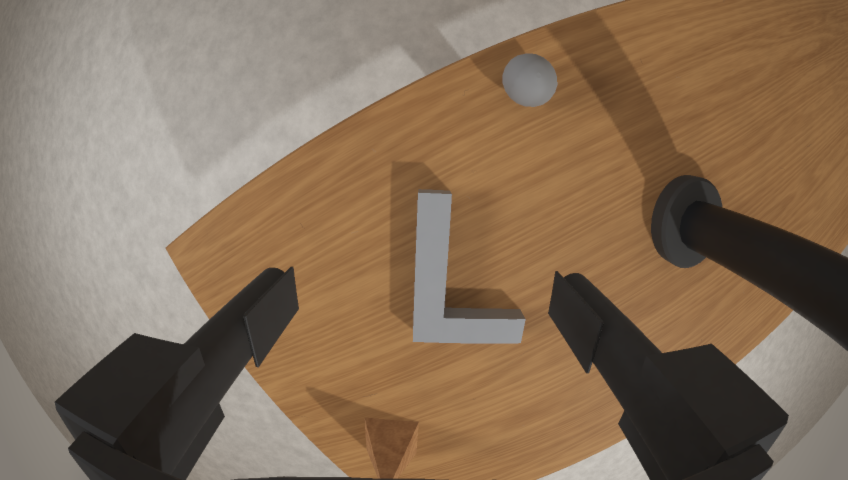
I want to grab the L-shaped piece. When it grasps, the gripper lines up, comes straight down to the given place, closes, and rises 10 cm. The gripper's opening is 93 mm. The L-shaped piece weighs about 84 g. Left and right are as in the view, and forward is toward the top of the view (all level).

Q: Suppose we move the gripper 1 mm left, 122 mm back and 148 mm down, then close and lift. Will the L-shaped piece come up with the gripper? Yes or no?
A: No

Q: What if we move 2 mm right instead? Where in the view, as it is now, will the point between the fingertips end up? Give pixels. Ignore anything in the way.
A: (428, 293)

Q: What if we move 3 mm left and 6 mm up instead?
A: (415, 301)
